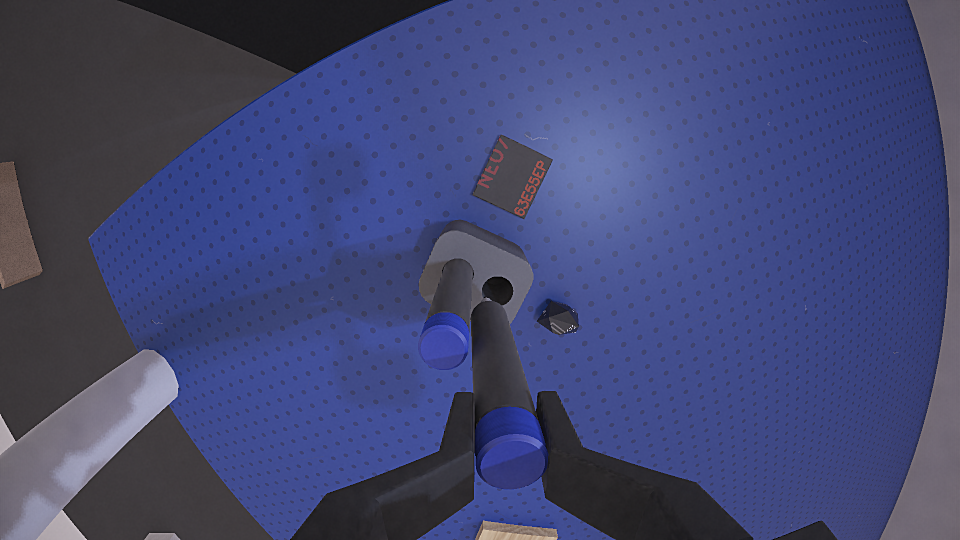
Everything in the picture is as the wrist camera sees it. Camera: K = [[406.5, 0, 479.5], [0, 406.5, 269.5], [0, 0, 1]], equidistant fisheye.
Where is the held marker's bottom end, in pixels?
[485, 297]
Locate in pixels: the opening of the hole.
[497, 291]
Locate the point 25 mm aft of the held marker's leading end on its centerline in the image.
[488, 313]
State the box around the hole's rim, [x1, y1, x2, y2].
[481, 276, 513, 306]
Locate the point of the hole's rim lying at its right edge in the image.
[513, 290]
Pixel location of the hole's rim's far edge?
[498, 306]
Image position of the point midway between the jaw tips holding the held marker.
[505, 417]
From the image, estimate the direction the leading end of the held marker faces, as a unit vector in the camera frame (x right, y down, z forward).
[-0.03, -0.21, 0.98]
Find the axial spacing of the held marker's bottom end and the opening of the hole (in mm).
6.6
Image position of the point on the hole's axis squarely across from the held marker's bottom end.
[498, 295]
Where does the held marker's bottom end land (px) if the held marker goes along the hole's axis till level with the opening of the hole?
[485, 293]
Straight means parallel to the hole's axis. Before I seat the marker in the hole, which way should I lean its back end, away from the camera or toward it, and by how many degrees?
Away from the camera, by 2 degrees.
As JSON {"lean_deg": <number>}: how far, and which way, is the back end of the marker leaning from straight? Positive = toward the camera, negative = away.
{"lean_deg": 2}
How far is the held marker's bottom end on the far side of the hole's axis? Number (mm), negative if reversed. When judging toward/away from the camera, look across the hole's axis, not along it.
0.6
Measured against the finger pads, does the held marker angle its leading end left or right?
Left
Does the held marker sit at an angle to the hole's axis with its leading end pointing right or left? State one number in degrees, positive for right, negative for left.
-2
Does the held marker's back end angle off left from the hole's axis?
No
